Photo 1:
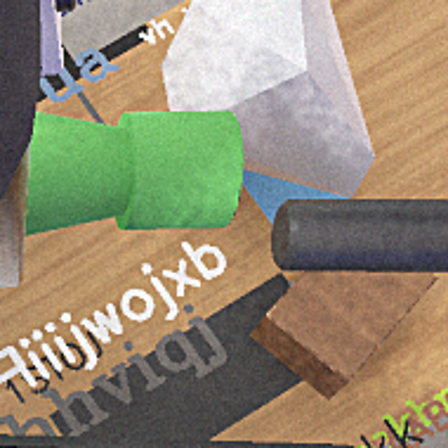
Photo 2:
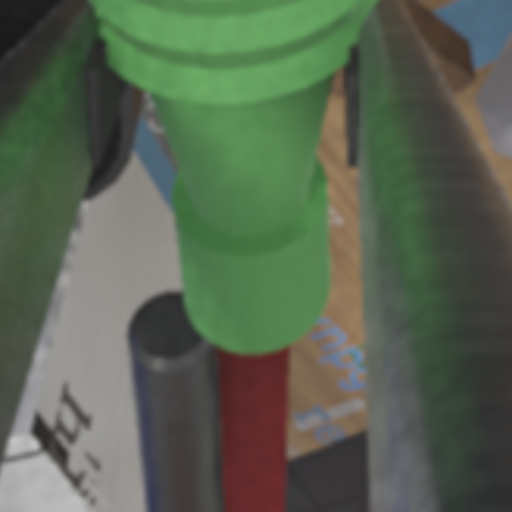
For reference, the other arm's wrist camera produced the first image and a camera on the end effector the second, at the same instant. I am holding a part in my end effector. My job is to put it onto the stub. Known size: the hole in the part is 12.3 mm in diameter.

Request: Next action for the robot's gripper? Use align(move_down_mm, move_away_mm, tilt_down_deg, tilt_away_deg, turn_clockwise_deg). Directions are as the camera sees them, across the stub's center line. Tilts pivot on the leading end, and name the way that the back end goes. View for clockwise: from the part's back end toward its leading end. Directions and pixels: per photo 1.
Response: align(10.2, -4.7, -1, 2, 0)
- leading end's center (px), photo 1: (226,170)
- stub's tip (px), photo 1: (280,235)
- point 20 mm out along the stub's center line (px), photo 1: (156,234)
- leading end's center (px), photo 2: (257,284)
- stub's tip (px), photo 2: (171,324)
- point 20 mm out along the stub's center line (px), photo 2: (163,213)
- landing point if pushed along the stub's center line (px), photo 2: (258,328)
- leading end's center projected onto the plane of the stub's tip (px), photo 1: (276,170)
